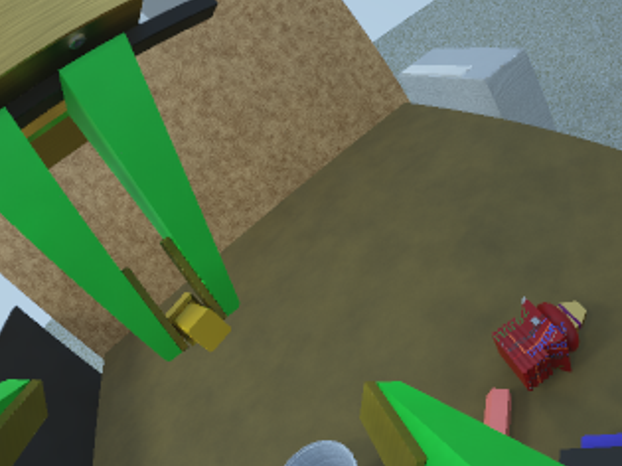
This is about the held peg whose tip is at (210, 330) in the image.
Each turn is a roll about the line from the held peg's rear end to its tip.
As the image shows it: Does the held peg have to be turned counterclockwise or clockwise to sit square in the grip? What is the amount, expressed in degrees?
11° clockwise

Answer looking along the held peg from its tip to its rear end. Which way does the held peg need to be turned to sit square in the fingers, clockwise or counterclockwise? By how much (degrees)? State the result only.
11° clockwise

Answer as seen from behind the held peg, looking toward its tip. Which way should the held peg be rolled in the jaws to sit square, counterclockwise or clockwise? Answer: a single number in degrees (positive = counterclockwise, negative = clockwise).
11

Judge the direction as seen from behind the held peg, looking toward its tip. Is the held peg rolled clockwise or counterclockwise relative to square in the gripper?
Clockwise
